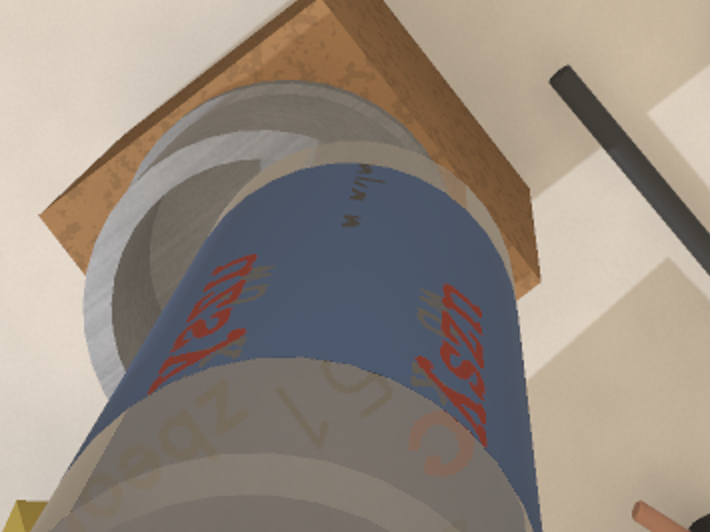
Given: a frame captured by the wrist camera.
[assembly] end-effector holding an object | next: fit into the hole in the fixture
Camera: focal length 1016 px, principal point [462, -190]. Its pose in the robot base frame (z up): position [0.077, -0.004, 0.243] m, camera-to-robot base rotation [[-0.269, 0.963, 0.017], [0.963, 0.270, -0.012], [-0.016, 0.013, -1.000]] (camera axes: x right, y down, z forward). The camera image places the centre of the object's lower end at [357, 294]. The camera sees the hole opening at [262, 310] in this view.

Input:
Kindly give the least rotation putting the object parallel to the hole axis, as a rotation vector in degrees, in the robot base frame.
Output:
[1, 1, 0]
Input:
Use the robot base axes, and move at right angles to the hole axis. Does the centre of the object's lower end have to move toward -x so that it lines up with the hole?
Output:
No
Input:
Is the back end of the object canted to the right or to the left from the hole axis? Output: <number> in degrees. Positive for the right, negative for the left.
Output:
0.6
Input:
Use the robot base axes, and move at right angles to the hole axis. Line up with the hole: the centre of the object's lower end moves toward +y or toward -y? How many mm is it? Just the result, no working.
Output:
14.6 mm -y
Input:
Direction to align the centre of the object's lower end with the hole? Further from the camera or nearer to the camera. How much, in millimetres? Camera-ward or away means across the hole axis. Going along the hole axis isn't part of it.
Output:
14.0 mm further
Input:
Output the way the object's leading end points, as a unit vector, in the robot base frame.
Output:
[0.02, -0.01, -1.00]
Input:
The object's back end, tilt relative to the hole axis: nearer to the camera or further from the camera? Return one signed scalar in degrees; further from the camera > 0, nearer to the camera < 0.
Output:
-1.2
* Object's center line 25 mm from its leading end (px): [337, 382]
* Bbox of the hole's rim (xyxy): [111, 159, 414, 461]
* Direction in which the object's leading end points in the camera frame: [0.00, 0.00, 1.00]
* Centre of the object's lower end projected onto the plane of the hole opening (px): [365, 259]
